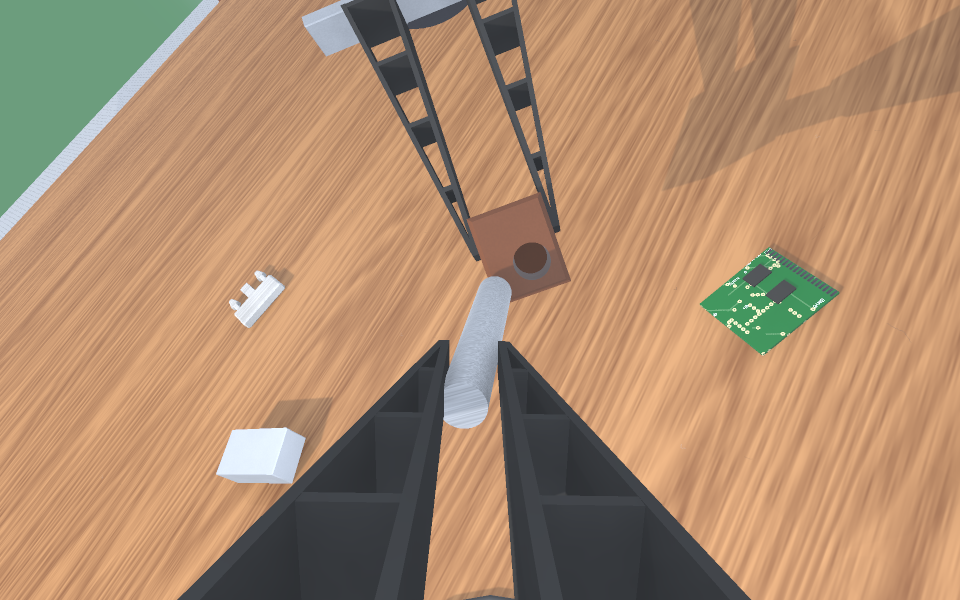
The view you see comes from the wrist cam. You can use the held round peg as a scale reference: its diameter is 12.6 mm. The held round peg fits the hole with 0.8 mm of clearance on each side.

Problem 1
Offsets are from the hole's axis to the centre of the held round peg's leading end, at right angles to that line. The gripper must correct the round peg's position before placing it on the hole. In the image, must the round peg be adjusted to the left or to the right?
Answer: To the right

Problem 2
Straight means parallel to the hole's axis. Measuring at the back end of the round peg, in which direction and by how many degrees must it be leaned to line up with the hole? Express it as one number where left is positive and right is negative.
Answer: -3°

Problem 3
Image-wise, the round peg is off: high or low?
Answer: Low

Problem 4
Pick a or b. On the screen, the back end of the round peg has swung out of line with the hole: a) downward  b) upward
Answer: a

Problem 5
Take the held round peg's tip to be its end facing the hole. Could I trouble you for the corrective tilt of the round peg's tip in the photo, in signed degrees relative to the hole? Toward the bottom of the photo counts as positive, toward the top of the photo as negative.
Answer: +13°
